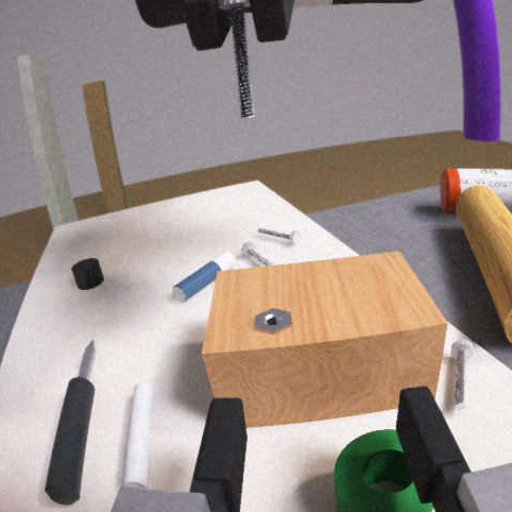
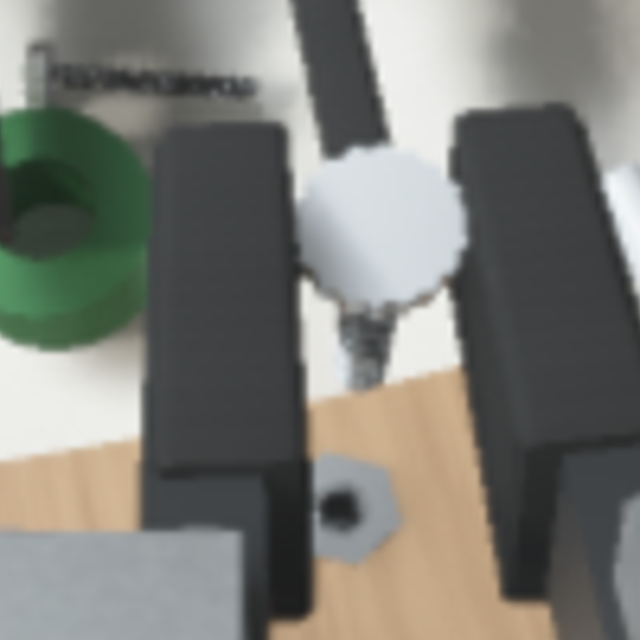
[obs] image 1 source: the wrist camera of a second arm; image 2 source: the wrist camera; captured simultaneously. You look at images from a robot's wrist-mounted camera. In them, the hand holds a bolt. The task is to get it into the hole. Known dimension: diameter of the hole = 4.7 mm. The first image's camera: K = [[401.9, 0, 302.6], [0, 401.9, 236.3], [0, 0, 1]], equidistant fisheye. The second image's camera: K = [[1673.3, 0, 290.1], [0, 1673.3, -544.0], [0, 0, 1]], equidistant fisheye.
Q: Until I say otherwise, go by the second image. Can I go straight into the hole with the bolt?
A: Yes. It's lined up and straight, so push it straight in.
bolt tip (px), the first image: [247, 117]
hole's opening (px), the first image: [273, 319]
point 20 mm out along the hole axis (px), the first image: [265, 264]
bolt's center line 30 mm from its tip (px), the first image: [236, 5]
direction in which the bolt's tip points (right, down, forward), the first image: [0.08, 0.91, 0.41]
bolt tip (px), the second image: [360, 368]
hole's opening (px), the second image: [340, 508]
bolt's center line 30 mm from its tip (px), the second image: [378, 240]
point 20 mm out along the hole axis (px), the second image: [345, 475]
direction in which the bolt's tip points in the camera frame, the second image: [0.00, 0.71, 0.70]
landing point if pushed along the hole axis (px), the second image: [340, 507]
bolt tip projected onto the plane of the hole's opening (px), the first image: [273, 319]
